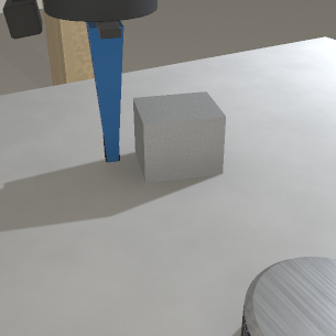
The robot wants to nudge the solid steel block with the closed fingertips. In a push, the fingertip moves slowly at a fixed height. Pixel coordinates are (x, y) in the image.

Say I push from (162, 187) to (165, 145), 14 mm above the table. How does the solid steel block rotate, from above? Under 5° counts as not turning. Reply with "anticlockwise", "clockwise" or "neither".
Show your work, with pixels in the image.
In the image, it goes mostly up.
The center of mass is at (177, 135). Projected to the push's height, it's at (177, 148).
The push's line passes left of the center of mass.
Pushing up, left of the center of mass, turns it clockwise.
Answer: clockwise
